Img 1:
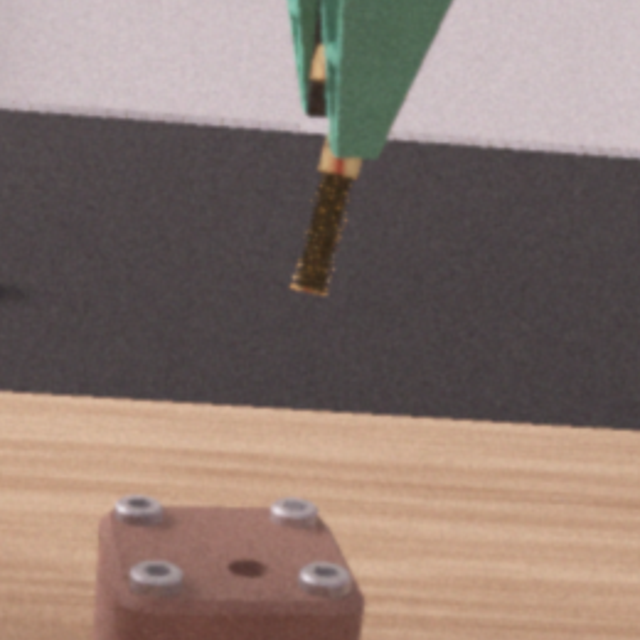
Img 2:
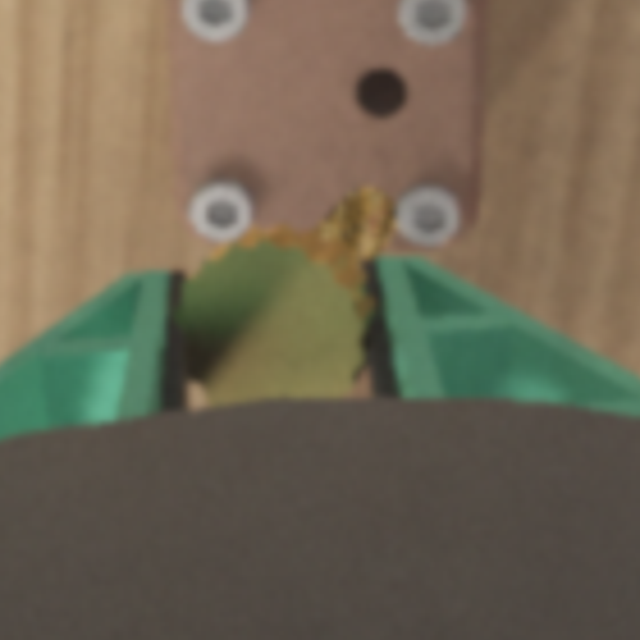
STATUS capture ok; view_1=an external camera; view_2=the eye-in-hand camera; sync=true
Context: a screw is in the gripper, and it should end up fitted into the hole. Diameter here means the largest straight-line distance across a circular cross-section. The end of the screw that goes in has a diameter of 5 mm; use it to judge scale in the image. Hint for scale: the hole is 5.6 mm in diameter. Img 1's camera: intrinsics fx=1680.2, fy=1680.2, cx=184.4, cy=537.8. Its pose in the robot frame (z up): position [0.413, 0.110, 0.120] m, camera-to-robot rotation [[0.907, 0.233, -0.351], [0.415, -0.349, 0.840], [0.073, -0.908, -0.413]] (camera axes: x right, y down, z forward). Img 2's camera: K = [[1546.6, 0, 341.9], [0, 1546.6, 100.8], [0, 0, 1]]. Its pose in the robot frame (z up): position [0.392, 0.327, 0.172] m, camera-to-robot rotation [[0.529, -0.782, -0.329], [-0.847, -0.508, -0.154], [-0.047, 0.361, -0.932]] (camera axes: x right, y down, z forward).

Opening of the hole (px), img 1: [248, 568]
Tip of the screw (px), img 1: [309, 291]
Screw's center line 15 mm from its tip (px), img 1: [338, 170]
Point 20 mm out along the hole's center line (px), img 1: [262, 428]
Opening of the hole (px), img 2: [381, 93]
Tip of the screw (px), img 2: [368, 216]
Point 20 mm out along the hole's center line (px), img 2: [375, 172]
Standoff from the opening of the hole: 38.2 mm
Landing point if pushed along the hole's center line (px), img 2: [380, 53]
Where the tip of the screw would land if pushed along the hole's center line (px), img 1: [279, 568]

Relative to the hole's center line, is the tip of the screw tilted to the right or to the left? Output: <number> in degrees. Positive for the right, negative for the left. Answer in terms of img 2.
11

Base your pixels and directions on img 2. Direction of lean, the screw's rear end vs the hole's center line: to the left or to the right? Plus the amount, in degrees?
Left, 11°

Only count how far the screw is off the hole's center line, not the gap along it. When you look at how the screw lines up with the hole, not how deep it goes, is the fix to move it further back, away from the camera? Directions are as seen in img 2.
Yes

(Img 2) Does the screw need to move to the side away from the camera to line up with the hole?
Yes

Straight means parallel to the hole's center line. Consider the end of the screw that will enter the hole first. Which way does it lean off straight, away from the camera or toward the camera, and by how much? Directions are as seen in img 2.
Away from the camera, 10°

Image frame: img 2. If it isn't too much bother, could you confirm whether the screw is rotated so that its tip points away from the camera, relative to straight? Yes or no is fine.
Yes

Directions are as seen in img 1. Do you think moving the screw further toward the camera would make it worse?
No

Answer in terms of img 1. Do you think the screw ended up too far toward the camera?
No
